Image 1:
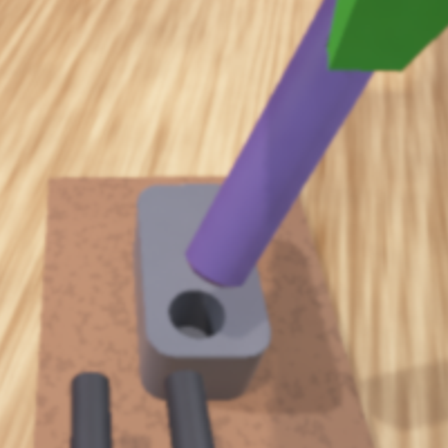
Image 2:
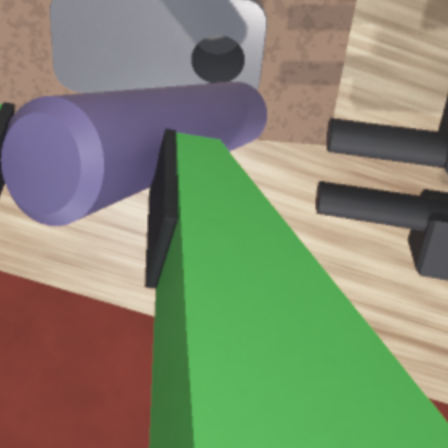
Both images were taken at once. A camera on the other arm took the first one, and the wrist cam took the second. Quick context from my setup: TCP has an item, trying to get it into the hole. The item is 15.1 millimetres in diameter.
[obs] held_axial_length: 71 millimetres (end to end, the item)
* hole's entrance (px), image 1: (196, 313)
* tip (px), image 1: (211, 272)
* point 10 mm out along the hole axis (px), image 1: (201, 293)
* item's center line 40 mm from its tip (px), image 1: (303, 114)
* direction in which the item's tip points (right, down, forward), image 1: [-0.37, 0.82, 0.44]
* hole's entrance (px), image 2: (217, 60)
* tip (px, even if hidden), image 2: (238, 112)
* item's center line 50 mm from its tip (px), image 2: (133, 139)
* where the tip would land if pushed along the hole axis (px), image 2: (235, 63)
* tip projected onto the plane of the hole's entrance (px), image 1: (196, 329)
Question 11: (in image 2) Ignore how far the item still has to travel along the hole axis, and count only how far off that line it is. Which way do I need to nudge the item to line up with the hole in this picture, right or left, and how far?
Left, 4.9 mm
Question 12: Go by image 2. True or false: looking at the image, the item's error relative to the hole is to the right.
True
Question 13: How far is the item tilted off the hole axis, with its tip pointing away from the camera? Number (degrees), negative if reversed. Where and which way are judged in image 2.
+27
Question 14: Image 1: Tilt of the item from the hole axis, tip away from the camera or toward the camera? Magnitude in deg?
toward, 30°
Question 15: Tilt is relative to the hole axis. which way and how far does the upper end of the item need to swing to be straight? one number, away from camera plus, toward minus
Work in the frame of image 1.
-30°
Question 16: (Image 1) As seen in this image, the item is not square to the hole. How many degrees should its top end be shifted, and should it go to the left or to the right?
14 degrees, to the left
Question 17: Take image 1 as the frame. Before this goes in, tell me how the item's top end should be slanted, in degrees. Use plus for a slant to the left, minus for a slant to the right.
+14°
